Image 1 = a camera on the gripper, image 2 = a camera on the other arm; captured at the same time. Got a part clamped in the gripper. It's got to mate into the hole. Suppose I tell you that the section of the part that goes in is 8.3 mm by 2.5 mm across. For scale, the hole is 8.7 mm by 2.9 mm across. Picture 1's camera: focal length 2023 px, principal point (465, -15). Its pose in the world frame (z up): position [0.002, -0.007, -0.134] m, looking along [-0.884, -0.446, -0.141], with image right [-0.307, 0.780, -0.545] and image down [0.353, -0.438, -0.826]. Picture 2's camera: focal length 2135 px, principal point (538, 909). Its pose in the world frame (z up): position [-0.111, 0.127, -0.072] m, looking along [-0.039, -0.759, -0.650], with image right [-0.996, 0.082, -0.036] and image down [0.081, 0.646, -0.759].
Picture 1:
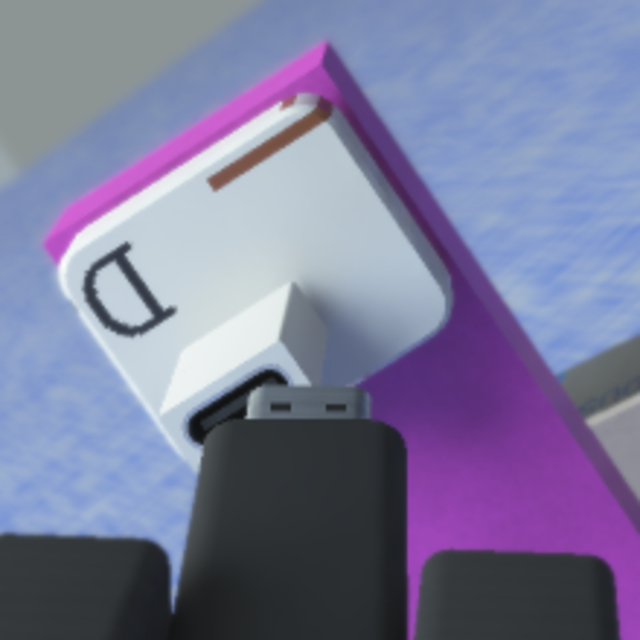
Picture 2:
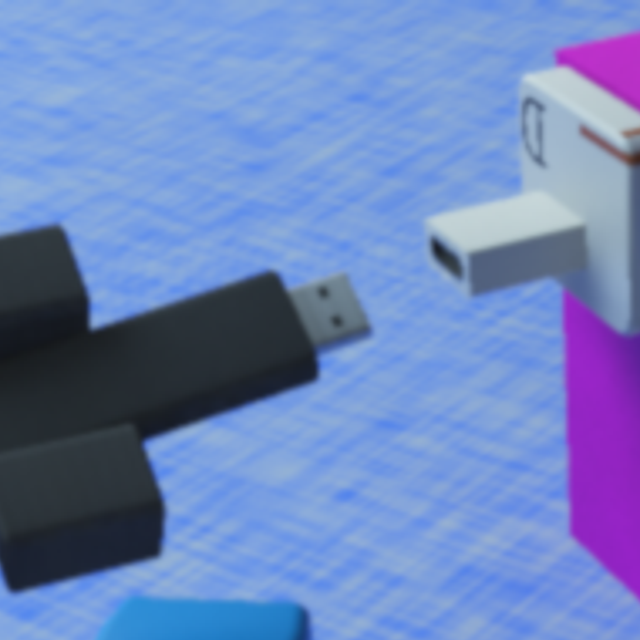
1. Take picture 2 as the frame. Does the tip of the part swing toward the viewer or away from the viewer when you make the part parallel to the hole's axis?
Away
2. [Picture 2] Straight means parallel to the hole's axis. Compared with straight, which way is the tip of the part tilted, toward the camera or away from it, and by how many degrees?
Toward the camera, 6°
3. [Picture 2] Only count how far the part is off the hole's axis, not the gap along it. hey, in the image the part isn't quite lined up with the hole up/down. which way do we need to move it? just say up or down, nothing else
up
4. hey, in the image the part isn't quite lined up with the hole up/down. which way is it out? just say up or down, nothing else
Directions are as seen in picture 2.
down
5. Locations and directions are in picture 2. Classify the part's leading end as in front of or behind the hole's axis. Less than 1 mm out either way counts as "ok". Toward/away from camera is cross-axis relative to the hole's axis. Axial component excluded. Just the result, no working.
In front
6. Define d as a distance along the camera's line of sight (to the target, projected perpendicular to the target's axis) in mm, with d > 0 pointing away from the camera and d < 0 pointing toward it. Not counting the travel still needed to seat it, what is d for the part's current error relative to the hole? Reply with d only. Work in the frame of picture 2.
-8
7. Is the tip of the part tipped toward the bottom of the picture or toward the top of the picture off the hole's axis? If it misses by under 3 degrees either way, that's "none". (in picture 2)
Up
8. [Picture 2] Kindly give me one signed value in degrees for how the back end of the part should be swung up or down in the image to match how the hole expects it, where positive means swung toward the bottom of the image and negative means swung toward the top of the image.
-4°
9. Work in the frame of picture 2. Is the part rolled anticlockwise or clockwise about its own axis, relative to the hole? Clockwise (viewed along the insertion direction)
Clockwise
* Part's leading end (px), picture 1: (310, 400)
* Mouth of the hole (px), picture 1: (238, 407)
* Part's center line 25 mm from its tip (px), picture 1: (291, 612)
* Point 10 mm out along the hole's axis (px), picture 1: (224, 459)
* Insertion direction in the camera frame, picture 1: [-0.02, -0.16, 0.99]
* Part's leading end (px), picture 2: (358, 303)
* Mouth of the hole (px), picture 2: (446, 258)
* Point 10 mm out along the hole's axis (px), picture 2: (365, 278)
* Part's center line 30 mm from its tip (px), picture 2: (92, 394)
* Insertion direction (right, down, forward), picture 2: [0.89, -0.32, 0.33]
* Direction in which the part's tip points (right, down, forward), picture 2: [0.90, -0.37, 0.21]
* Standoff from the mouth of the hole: 14 mm
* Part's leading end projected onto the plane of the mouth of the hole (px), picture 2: (479, 273)
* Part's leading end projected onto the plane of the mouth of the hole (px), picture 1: (321, 331)
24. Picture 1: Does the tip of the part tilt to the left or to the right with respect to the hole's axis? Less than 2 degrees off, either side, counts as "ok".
Left
